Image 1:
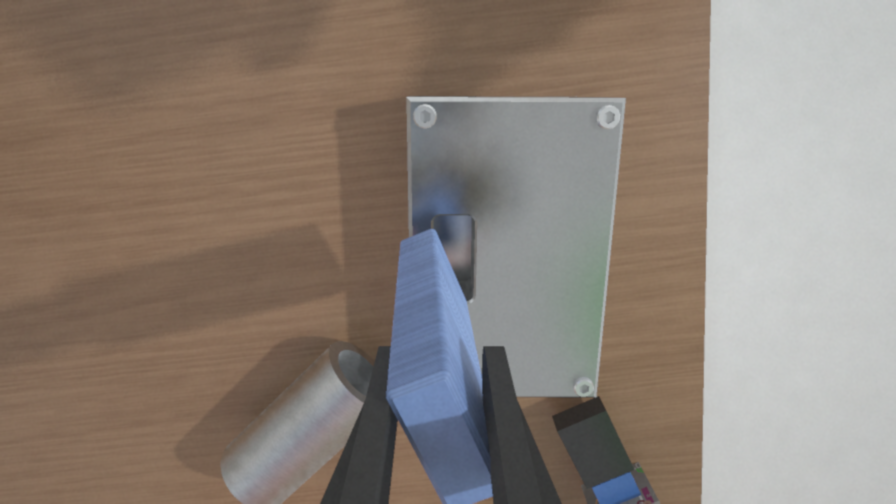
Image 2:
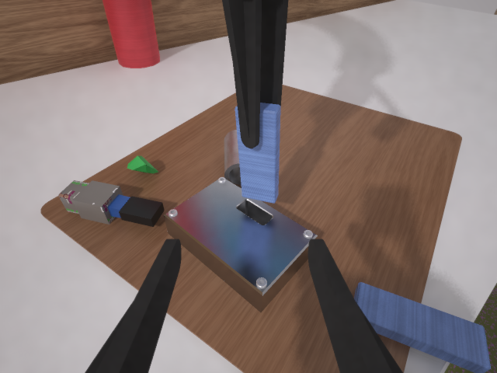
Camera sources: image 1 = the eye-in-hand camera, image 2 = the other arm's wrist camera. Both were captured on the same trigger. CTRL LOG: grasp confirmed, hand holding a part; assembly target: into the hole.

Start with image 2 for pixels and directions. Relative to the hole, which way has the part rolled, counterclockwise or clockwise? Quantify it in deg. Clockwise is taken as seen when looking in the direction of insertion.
22 degrees counterclockwise
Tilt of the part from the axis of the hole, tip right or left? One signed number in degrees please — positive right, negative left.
4
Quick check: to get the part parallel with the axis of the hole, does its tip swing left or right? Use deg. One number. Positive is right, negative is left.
-4
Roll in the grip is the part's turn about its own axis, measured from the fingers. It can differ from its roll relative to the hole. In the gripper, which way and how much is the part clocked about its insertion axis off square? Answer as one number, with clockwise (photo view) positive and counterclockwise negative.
-22°
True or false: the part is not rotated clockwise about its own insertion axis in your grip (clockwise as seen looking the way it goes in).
True
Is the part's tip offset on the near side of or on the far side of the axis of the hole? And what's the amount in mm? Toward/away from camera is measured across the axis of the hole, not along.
4.8 mm to the far side
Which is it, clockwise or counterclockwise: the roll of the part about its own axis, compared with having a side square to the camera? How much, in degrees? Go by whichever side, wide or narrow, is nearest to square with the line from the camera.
19 degrees clockwise
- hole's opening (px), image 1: [453, 260]
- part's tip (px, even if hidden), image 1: [434, 272]
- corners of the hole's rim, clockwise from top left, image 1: [433, 216], [475, 216], [473, 302], [433, 302]
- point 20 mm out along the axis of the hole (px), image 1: [455, 281]
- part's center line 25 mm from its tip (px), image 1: [437, 309]
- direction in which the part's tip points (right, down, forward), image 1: [-0.05, -0.34, 0.94]
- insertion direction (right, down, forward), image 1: [-0.01, -0.29, 0.96]
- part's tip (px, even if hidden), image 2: [260, 196]
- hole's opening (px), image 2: [254, 211]
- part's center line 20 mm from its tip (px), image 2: [259, 176]
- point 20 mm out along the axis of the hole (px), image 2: [255, 193]
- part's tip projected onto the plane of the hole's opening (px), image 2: [259, 207]
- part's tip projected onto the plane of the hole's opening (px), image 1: [434, 259]
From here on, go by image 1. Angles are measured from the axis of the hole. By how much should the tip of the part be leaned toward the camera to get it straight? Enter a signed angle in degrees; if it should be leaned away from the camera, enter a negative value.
-3°
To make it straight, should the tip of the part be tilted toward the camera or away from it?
The tip should be tilted 3° away from the camera.
